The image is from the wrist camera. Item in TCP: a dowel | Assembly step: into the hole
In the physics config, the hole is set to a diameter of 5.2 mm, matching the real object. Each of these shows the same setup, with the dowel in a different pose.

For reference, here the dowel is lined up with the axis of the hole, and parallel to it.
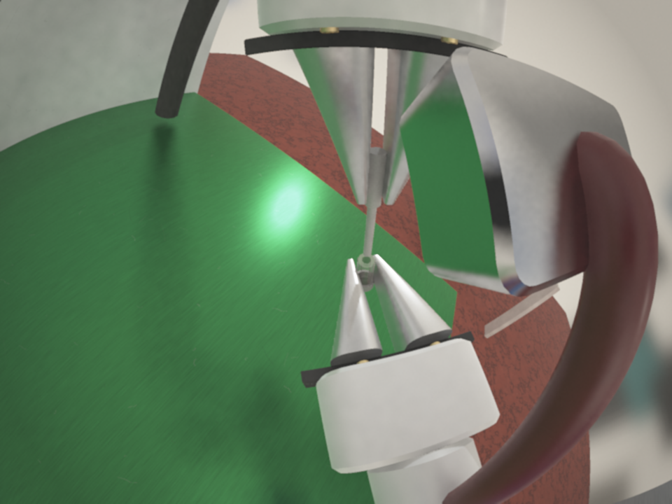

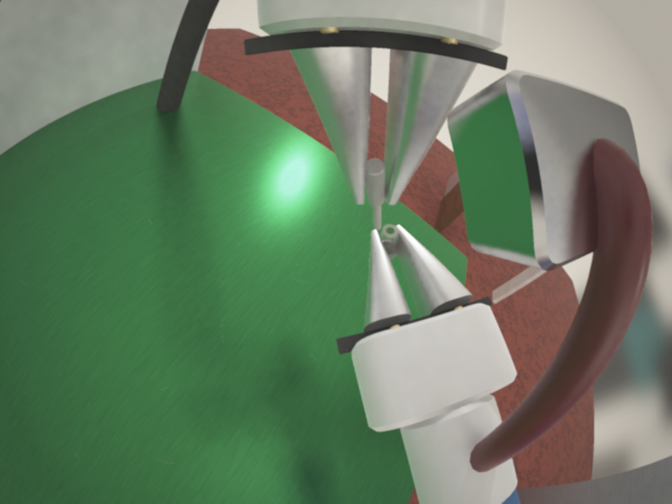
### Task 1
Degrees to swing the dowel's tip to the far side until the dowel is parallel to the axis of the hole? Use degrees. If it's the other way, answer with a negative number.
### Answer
-18
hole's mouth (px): (390, 230)
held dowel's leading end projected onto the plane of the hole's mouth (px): (376, 231)
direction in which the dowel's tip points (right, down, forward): [0.15, 0.25, 0.96]

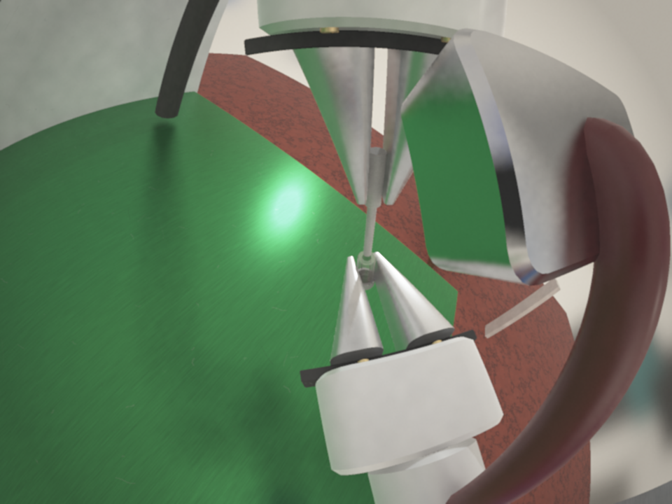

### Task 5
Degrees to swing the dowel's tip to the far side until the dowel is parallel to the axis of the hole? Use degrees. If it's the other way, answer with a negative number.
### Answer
0
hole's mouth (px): (366, 257)
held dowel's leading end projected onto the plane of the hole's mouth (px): (366, 256)
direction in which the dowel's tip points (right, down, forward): [0.01, 0.64, 0.77]

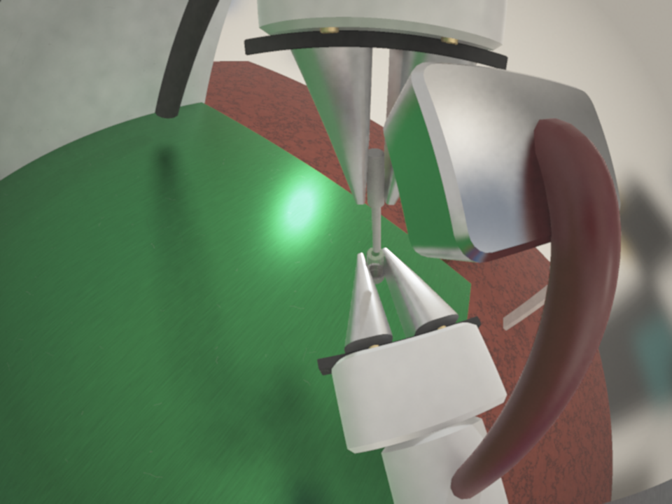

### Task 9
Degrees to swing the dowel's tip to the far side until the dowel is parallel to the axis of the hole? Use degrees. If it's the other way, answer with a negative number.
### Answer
-4
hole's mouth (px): (375, 253)
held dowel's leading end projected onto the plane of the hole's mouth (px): (376, 260)
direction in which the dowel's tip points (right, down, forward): [0.12, 0.58, 0.80]

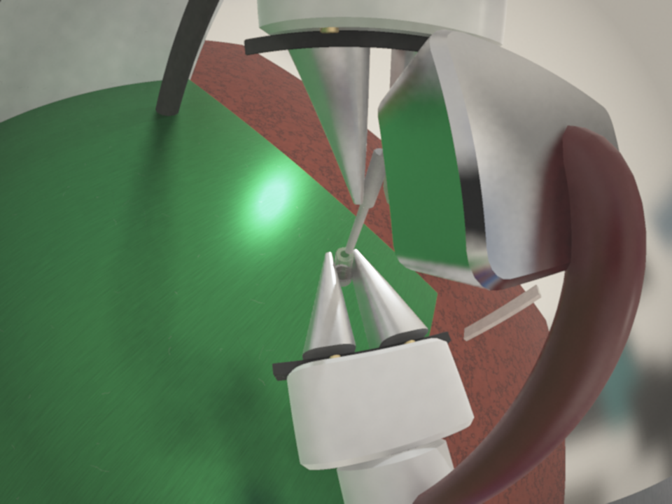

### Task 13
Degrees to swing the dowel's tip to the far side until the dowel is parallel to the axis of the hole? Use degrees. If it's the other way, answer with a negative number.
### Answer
0
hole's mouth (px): (344, 254)
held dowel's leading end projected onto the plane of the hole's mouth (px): (348, 254)
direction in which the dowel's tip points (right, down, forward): [-0.19, 0.60, 0.78]

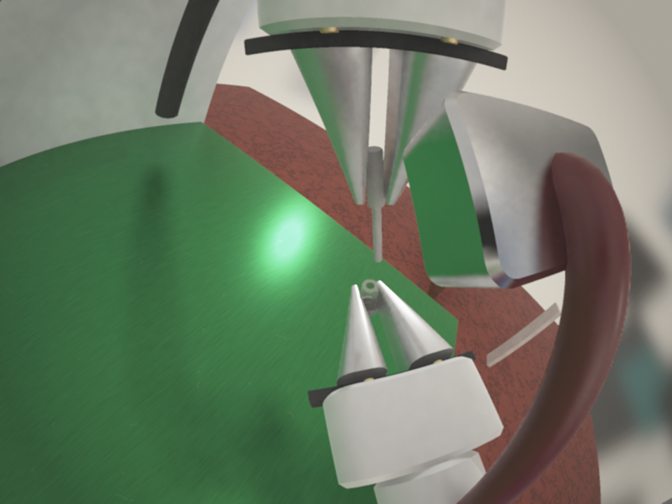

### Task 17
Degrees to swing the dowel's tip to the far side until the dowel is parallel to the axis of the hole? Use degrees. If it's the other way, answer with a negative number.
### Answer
-2
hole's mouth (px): (370, 285)
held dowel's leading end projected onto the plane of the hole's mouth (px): (374, 284)
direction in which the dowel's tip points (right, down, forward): [0.12, 0.71, 0.69]

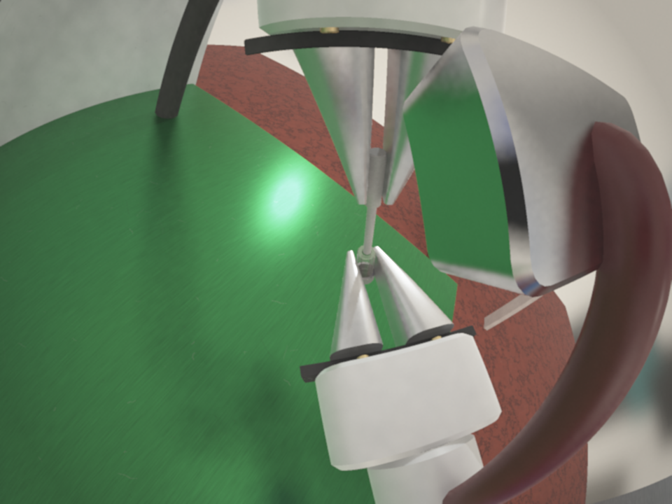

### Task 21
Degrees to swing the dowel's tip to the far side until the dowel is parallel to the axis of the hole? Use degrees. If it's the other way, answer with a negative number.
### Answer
0
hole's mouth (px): (366, 251)
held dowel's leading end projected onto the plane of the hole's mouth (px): (366, 252)
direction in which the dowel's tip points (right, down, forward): [0.01, 0.61, 0.79]

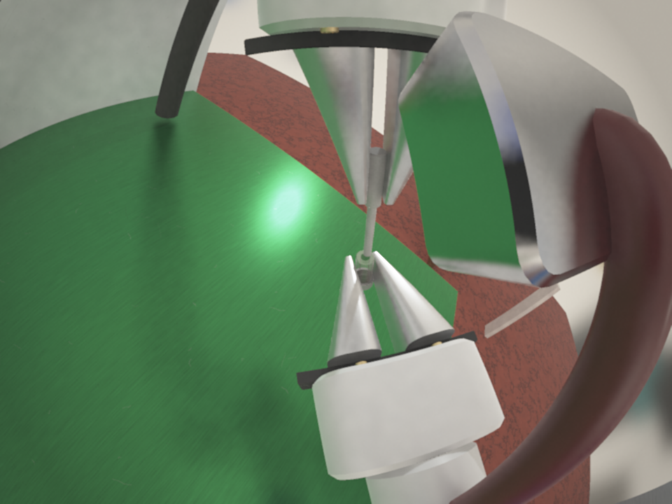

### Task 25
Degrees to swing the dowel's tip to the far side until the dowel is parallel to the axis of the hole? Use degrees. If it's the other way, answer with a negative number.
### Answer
0
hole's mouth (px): (365, 256)
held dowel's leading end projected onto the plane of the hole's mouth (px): (367, 254)
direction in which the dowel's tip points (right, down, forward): [0.01, 0.64, 0.77]
